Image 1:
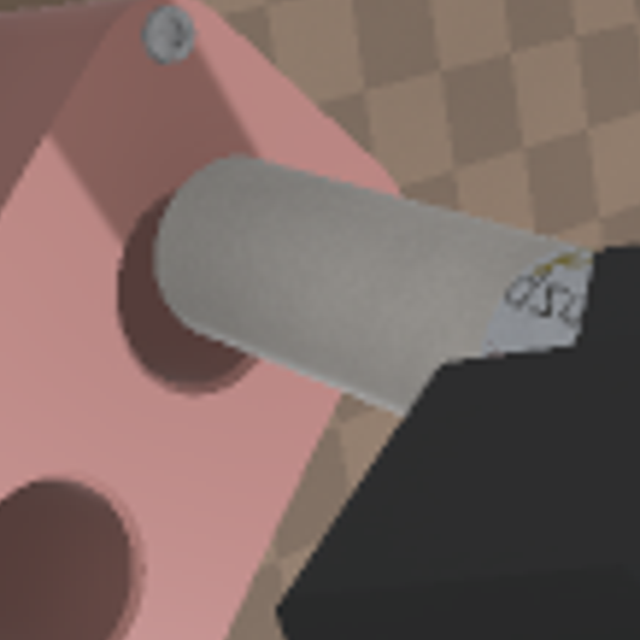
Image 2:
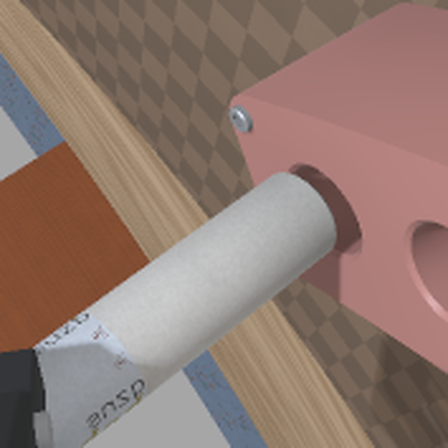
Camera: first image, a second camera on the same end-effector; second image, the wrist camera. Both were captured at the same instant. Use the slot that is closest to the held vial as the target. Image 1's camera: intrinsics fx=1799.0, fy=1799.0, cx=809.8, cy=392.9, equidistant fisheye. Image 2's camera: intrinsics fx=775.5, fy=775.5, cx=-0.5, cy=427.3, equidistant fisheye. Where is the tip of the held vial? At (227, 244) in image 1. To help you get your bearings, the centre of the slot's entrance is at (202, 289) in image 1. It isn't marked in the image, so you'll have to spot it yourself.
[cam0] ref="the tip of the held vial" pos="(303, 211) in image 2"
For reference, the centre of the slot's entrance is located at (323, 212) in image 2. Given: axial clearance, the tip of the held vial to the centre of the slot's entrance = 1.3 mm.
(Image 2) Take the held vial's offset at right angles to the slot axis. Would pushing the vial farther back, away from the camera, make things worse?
Yes
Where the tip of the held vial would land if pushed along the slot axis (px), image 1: (219, 244)
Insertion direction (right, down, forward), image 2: [0.83, -0.56, -0.03]
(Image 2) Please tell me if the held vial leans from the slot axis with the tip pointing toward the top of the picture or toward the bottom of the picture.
Up
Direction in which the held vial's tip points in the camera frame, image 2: [0.80, -0.60, 0.11]
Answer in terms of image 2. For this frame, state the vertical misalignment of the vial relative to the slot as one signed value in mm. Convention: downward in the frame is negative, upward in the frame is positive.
+2.3 mm
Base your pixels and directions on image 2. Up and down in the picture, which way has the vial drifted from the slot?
Up
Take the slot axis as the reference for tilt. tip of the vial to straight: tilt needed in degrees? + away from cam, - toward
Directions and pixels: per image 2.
-8°
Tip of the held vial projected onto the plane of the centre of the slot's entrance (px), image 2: (308, 208)
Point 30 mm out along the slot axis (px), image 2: (199, 297)
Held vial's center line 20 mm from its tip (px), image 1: (347, 285)
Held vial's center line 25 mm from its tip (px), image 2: (211, 281)
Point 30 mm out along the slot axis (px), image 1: (401, 311)
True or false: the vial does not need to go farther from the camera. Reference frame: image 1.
True
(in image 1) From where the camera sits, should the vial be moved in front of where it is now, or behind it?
in front
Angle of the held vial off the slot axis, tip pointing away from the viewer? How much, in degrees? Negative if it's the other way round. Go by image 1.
1
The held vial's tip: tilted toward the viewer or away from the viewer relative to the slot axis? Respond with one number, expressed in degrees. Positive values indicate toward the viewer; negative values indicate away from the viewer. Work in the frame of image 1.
-1
